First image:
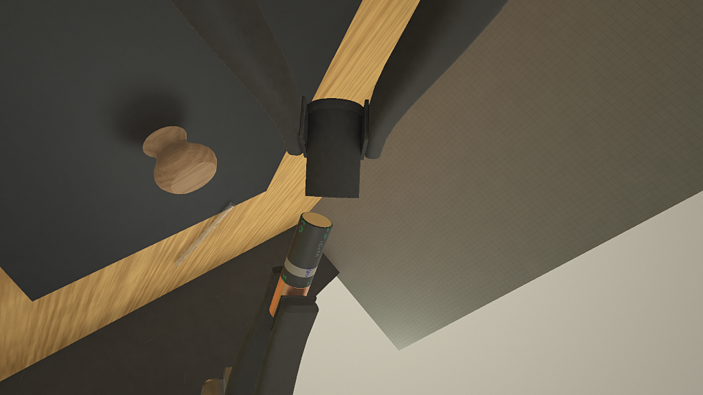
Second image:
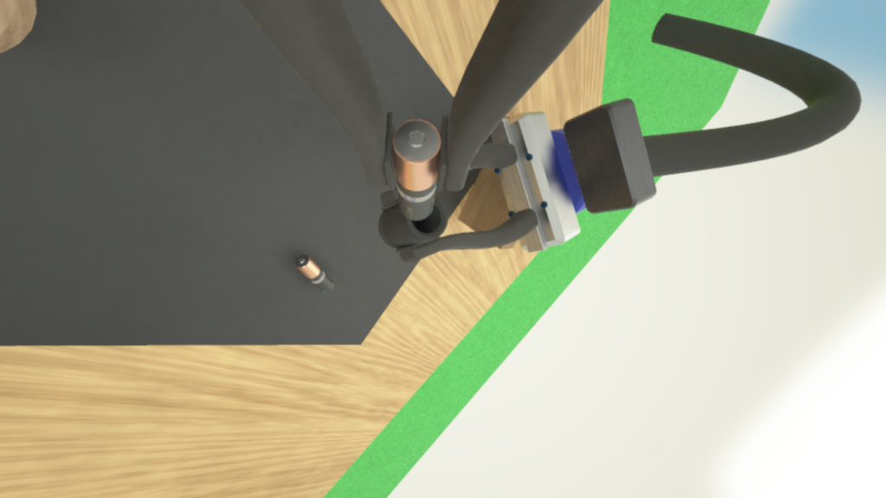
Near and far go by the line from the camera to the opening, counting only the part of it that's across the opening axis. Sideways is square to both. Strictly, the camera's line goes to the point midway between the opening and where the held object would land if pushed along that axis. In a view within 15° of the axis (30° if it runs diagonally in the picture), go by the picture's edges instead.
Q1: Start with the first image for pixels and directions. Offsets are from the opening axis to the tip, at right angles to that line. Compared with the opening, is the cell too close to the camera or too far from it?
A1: Too far

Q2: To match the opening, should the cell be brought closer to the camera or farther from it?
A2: Closer

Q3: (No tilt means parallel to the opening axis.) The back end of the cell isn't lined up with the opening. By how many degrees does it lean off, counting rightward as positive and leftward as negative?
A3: -16°

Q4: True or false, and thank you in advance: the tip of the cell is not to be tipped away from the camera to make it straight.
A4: False

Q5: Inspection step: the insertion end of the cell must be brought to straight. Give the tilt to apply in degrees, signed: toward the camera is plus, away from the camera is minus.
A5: -20°

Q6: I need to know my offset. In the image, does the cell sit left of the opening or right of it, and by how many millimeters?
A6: Left of it, 6 mm

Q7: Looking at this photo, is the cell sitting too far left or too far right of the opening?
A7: It's sitting too far left.
